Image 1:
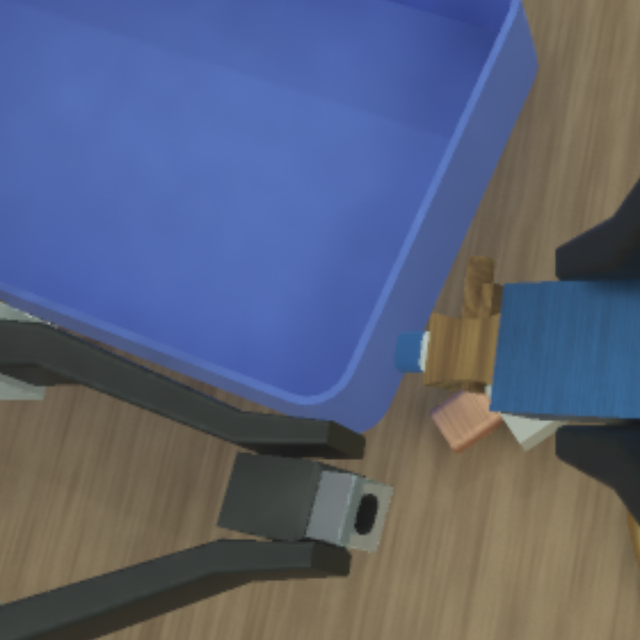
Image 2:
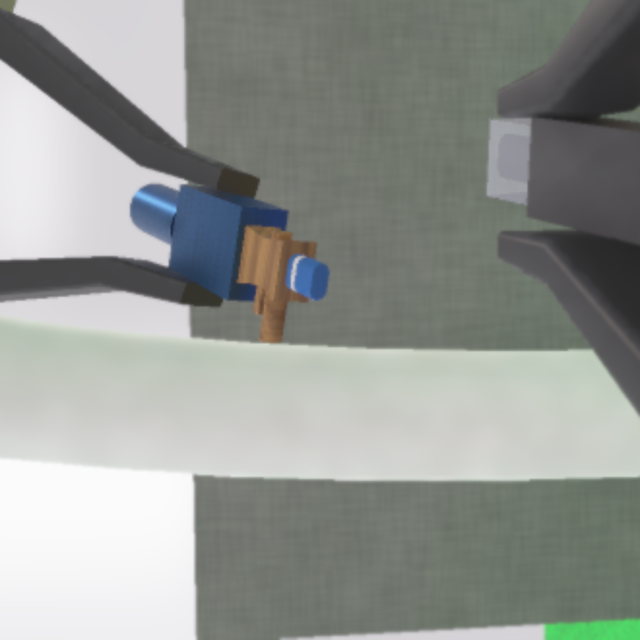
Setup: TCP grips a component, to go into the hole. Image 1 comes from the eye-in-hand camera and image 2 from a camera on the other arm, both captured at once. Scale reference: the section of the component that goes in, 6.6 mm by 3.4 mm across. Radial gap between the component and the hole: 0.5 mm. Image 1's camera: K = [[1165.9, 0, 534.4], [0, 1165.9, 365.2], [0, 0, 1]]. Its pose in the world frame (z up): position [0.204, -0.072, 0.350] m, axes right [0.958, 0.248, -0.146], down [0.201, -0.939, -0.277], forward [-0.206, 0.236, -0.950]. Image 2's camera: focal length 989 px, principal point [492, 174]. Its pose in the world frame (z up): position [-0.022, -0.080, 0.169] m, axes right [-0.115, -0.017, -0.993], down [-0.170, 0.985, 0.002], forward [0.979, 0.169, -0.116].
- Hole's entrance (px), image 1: [366, 514]
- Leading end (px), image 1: [402, 351]
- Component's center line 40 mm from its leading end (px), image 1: [602, 353]
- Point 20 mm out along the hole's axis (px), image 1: [437, 525]
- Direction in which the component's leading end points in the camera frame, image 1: [-0.75, -0.01, 0.66]
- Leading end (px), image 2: [319, 282]
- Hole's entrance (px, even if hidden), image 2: [507, 156]
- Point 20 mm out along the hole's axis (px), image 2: [432, 142]
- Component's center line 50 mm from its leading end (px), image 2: [208, 232]
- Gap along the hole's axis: 24.9 mm
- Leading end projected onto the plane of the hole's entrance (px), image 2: [406, 317]
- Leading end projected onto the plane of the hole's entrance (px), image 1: [313, 352]
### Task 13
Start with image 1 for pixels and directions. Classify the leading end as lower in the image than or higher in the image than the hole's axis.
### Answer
Higher
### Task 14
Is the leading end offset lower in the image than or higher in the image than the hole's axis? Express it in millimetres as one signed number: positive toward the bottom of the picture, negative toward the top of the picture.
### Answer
-27.6
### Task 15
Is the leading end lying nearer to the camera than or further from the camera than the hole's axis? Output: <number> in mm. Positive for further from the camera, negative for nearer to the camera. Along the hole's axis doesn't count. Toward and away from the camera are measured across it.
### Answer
-14.4
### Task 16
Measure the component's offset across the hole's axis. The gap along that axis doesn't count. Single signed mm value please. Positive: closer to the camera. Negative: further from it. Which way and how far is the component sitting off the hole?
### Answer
14.4
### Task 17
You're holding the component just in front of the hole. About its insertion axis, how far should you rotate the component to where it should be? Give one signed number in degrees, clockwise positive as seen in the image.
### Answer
+8.6°
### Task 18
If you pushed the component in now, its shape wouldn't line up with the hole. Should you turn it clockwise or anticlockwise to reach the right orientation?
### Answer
Turn it clockwise.
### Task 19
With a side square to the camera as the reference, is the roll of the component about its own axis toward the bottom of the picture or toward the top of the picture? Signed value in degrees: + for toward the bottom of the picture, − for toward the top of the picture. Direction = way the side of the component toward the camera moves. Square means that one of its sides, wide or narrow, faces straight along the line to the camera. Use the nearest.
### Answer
-9.4
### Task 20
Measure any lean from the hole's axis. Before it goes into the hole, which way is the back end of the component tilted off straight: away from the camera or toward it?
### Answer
The back end is tilted 4.3° away from the camera.
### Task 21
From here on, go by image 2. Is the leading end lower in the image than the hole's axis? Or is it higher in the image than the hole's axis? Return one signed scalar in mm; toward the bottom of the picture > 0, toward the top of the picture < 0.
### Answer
29.0
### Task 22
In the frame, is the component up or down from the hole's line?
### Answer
It's down from the line in the frame.
